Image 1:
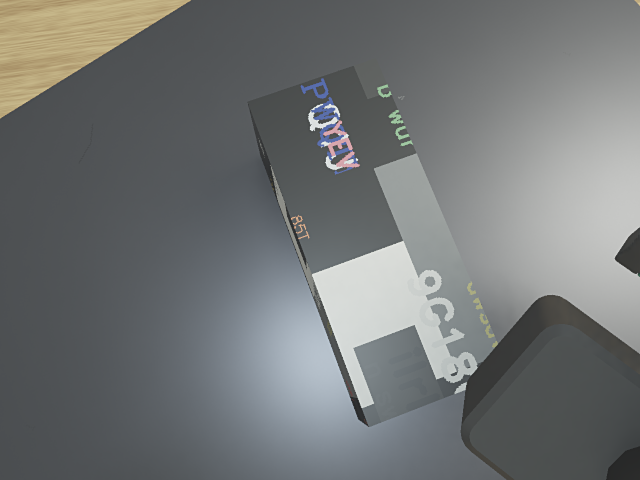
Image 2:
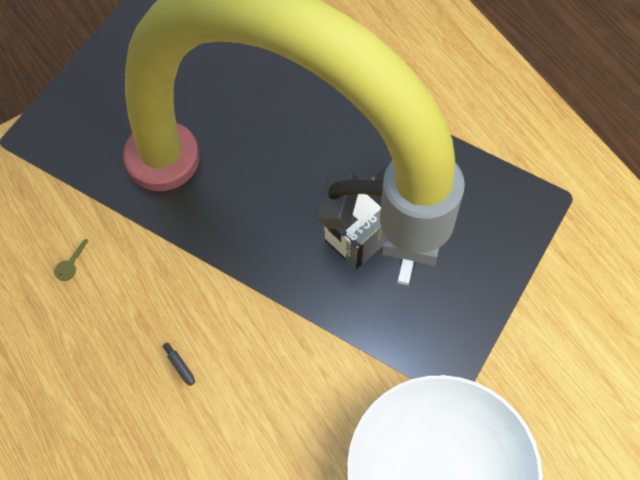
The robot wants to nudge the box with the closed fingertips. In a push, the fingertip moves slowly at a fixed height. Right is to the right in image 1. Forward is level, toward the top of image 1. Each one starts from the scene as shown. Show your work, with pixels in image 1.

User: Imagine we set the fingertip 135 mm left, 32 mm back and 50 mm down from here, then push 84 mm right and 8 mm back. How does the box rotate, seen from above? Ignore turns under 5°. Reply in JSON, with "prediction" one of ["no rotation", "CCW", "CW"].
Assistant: Center of mass: [366, 247]
Path: [270, 365] to [475, 386]
Looking along the push, its line passes 49 mm right of the center of mass.
Pushing on the right turns it counterclockwise.
Answer: {"prediction": "CCW"}

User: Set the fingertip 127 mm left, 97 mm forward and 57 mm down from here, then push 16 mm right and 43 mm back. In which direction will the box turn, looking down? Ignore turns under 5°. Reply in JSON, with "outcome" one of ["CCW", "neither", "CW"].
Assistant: Center of mass: [366, 247]
Path: [291, 81] to [326, 169]
The line of the push goes through the center of mass.
That leaves almost no lever to turn it.
Answer: {"outcome": "neither"}

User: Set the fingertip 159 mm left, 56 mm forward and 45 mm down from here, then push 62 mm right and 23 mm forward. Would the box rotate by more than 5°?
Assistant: Center of mass: [366, 247]
Path: [216, 156] to [359, 107]
Looking along the push, its line passes 62 mm left of the center of mass.
Pushing on the left turns it clockwise.
Answer: Yes.

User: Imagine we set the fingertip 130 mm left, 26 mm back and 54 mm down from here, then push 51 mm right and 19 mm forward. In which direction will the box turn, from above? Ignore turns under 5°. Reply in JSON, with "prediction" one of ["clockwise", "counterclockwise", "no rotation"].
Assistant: Center of mass: [366, 247]
Path: [281, 350] to [402, 304]
Looking along the push, its line passes 25 mm right of the center of mass.
Pushing on the right turns it counterclockwise.
Answer: {"prediction": "counterclockwise"}

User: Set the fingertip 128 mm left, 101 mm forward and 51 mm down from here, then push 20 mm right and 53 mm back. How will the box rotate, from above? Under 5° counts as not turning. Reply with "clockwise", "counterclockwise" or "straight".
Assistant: Center of mass: [366, 247]
Path: [288, 67] to [332, 179]
The line of the push goes through the center of mass.
That leaves almost no lever to turn it.
Answer: straight
